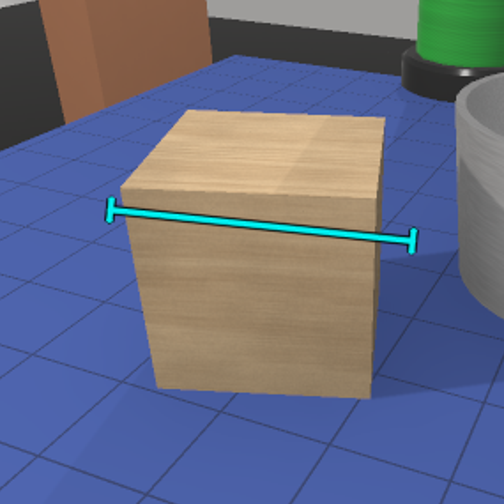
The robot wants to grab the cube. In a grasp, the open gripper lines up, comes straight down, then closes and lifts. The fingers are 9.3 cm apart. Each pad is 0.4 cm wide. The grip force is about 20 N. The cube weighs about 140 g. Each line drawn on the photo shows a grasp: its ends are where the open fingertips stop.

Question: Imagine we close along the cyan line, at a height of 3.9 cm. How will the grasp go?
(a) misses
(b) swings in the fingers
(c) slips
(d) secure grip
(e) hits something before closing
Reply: d
